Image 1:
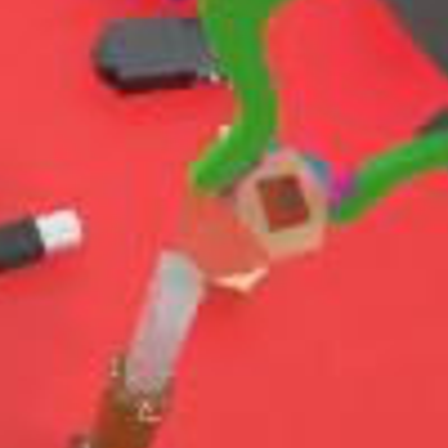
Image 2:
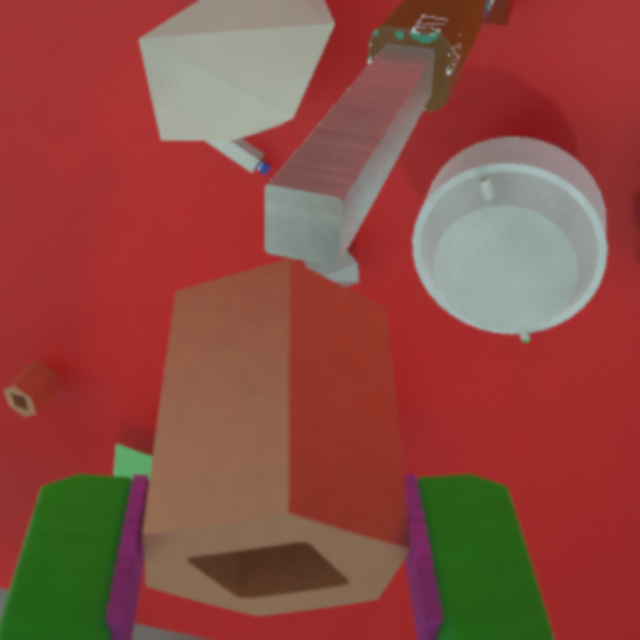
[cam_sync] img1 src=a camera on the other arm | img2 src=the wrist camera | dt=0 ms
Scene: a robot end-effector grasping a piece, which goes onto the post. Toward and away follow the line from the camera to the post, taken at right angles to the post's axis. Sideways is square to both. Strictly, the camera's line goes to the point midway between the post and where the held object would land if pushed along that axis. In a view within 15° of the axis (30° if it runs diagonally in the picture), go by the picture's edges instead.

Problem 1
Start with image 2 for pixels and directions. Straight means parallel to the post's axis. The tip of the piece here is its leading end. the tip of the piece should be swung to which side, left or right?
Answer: right
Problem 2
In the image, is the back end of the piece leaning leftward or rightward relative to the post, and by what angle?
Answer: Rightward, 23°
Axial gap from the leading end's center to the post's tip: 20.6 mm
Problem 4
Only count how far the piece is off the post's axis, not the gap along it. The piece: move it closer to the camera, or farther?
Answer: Farther
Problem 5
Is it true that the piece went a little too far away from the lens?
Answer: No
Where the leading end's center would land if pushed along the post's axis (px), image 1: (201, 274)
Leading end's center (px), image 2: (275, 336)
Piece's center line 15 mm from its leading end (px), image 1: (258, 213)
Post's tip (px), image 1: (181, 274)
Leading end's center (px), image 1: (219, 230)
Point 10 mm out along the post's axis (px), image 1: (188, 253)
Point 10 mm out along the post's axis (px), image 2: (271, 270)
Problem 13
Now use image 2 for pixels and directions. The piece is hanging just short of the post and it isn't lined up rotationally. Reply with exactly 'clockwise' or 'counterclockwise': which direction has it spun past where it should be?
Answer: counterclockwise
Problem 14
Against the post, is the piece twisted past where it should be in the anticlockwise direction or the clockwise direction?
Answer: anticlockwise
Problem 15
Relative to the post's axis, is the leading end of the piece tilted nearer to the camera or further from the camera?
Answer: Nearer
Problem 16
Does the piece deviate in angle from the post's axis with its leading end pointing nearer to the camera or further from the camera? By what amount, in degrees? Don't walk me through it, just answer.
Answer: 3° nearer
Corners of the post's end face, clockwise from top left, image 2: (264, 184), (342, 198), (338, 267), (264, 252)
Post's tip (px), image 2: (302, 226)
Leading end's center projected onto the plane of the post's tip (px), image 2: (338, 233)
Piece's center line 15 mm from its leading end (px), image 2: (272, 473)
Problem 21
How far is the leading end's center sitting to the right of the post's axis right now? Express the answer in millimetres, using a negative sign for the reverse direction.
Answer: 4.0
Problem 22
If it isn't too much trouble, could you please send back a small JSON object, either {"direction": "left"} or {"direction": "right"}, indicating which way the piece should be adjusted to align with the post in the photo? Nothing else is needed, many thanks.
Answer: {"direction": "left"}
